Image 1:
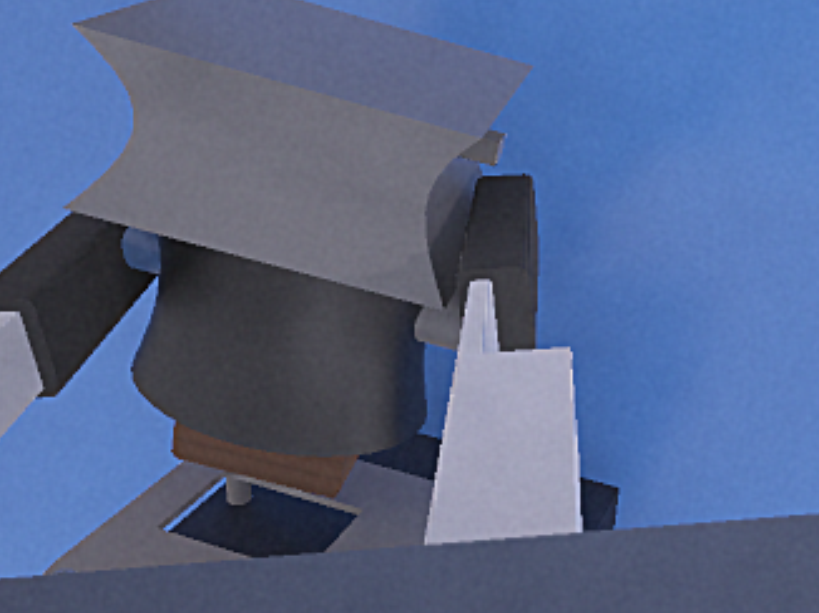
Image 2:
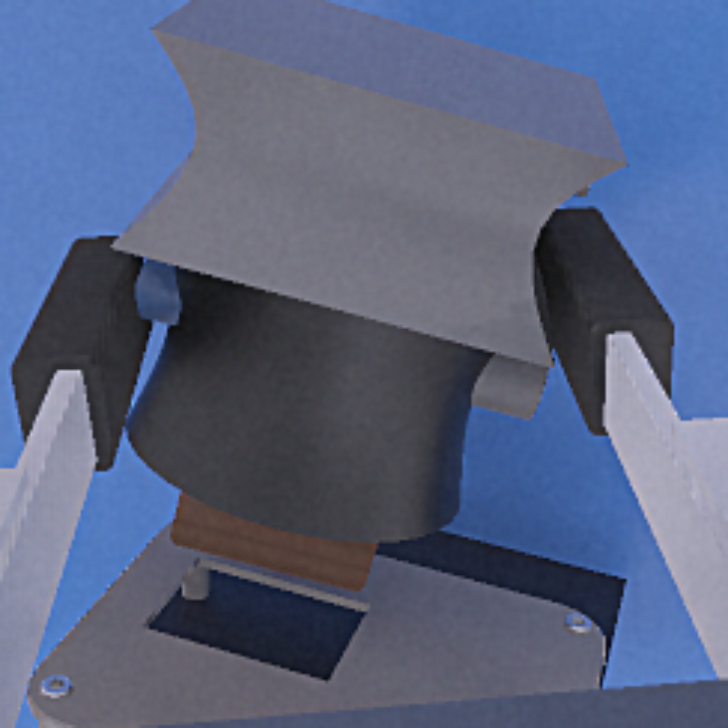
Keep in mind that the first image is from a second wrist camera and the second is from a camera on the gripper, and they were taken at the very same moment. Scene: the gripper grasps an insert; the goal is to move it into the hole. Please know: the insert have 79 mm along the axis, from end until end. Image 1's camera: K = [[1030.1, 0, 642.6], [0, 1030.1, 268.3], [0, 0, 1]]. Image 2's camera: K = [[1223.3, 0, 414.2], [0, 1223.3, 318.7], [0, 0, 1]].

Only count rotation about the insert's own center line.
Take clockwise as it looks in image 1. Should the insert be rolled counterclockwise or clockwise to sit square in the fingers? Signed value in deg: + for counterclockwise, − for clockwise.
8
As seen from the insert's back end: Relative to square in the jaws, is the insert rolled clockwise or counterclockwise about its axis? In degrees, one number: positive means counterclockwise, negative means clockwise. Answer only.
-8
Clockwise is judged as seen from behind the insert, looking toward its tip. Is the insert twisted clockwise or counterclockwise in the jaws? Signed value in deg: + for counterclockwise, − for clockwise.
-8
